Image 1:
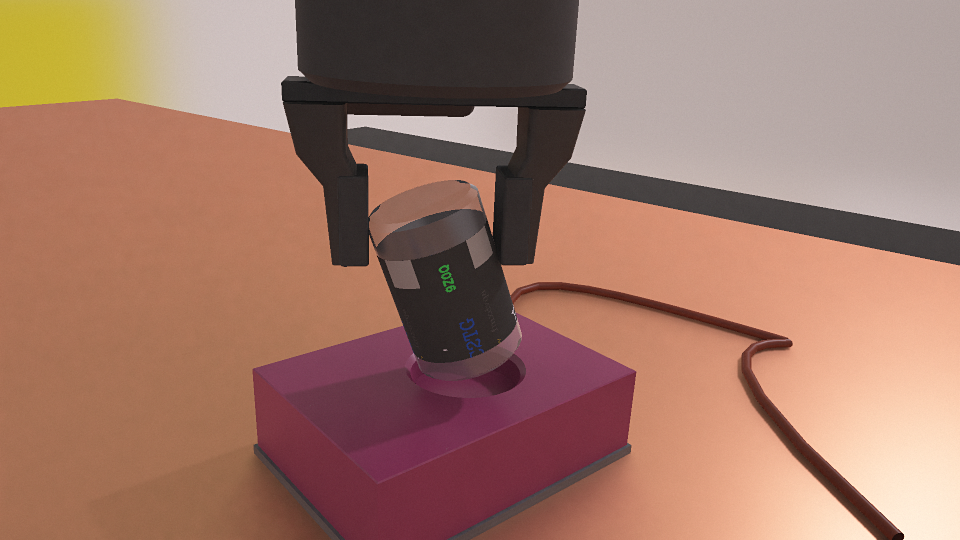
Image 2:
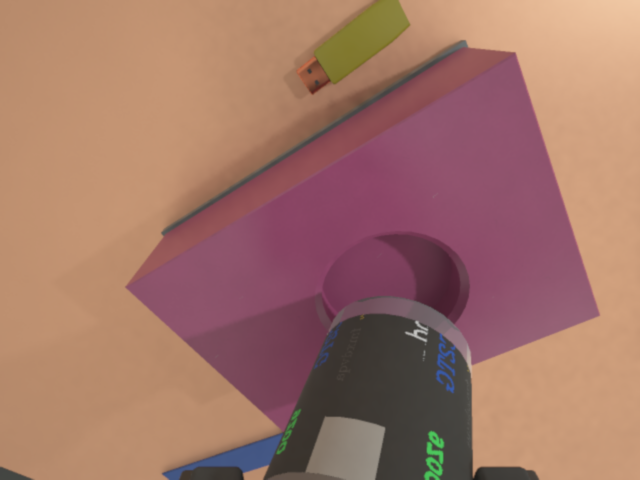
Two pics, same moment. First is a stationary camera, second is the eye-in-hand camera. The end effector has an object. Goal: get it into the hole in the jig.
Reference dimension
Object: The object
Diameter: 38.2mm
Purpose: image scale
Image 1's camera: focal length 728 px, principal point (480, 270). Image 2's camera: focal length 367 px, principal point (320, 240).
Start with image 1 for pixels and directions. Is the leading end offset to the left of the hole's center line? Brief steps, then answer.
Leading end at (471, 352), hole at (465, 367)
Gap along the axis ≈ 10.4 mm
Pushed straight in, it lands at (470, 378)
Its miss has a component of 4.9 px right
Scale that way ≈ 2.74 px/mm
Offset = 4.9 / 2.74 = 1.8 mm
Answer: no
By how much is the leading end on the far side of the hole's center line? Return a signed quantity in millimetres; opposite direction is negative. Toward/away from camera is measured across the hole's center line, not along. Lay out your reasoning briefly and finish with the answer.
Image 1: leading end at (471, 352), hole at (465, 367)
Image 2: leading end at (397, 346), hole at (391, 298)
Let g be the gap along the axis, d the offset away from image 1's camera, and s the offset to the right in image 1
s ≈ 1.8 mm
In image 1 it looks 5.3 mm out along the axis: 0.89 g + 0.47 d = 5.3
In image 2 it looks 13.1 mm out along the axis: 0.64 g - 0.69 d + 0.33 s = 13.1
Solving: g = 10.4 mm, d = -8.5 mm
Answer: -8.5
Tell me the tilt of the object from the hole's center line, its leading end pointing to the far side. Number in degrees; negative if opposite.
4
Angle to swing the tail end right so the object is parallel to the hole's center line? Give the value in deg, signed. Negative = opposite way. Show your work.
Leading end at (471, 352)
50 mm back along its center line: (428, 225)
If it were straight, that would be at (476, 216)
The difference has a component of 48.0 px left
At about 3.04 px/mm, that's 48.0 / 3.04 = 15.8 mm
Its tail end leans asin(15.8 / 50) = 18° that way, so its leading end points right
Answer: 18
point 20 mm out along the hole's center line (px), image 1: (467, 317)
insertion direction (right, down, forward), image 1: [-0.04, 0.94, 0.34]
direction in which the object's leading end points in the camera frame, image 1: [0.28, 0.88, 0.39]
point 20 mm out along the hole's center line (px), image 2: (405, 350)
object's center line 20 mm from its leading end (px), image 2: (383, 408)
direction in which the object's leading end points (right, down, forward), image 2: [0.32, -0.49, 0.81]
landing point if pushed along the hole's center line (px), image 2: (390, 321)
